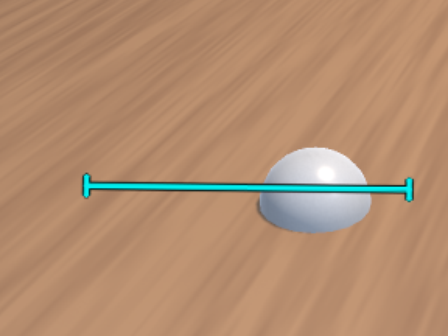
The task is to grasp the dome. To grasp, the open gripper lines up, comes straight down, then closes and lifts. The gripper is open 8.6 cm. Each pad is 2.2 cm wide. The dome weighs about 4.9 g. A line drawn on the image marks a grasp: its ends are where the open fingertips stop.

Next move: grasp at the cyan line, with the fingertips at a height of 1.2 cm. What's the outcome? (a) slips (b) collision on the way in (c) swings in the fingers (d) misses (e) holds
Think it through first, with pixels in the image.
Open fingertips: (86, 185) and (409, 189)
Way in: clear.
The fingers overlap it by 0.3 cm from their tips.
They meet a corner or a slope.
That's too steep for friction to hold.
Answer: a
